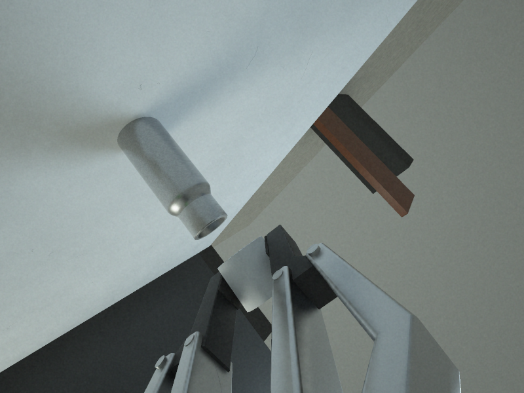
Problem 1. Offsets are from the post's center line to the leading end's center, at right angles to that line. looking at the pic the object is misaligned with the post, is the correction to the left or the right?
to the left
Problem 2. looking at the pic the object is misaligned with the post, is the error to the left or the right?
to the right
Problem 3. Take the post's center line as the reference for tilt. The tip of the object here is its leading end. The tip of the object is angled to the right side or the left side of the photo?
It is angled to the right side.
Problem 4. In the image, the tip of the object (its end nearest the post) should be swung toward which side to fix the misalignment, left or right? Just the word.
left
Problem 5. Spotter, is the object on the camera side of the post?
Yes
